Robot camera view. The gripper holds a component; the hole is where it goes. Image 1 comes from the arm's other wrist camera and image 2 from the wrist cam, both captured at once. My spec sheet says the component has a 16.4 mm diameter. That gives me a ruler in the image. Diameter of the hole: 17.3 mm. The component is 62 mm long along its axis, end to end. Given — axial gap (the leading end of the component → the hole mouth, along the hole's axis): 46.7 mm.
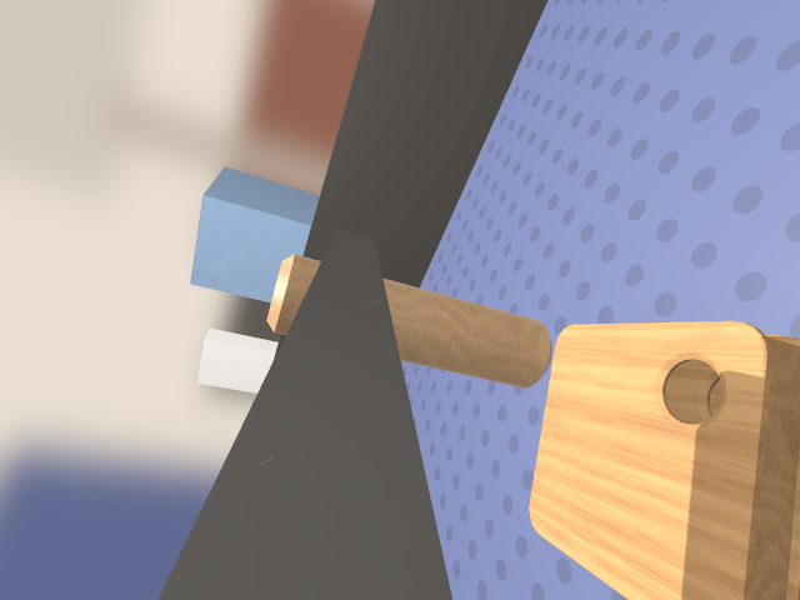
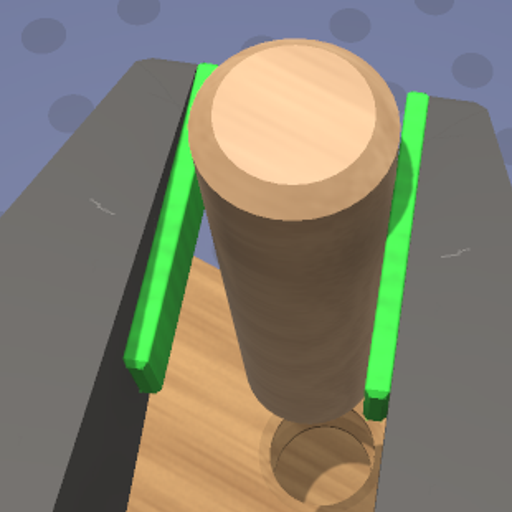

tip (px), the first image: [535, 355]
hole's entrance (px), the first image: [687, 390]
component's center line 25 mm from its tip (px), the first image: [440, 331]
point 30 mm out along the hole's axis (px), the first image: [595, 368]
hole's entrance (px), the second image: [322, 450]
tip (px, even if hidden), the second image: [312, 363]
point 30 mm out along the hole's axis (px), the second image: [321, 401]
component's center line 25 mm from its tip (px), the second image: [306, 291]
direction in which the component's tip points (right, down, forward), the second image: [-0.10, 0.47, 0.88]
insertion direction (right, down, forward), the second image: [-0.11, 0.45, 0.88]
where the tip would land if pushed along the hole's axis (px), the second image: [316, 448]
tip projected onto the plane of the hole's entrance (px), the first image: [683, 390]
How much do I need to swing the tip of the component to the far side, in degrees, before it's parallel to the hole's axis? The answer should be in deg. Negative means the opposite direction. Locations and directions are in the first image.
1
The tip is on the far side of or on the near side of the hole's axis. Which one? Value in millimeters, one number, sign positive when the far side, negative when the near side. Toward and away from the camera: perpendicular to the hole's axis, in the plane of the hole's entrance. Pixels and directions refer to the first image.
1.0
